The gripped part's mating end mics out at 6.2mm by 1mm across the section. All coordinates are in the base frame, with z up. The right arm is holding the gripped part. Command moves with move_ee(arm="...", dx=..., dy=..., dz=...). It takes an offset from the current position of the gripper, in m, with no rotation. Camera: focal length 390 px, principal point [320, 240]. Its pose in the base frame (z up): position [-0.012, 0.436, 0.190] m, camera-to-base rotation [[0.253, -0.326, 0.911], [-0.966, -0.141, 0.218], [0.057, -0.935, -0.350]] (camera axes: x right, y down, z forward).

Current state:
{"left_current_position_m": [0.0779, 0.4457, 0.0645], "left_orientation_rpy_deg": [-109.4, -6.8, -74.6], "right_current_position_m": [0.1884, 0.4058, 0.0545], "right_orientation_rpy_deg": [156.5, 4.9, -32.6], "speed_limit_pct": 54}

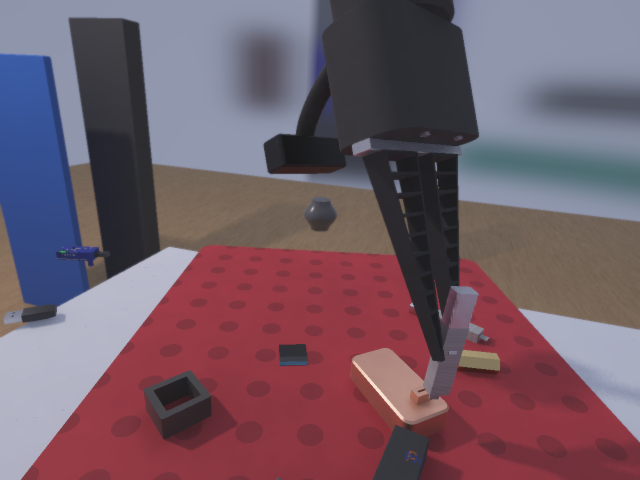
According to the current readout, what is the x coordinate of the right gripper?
0.1884 m
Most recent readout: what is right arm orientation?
[156.5, 4.9, -32.6]
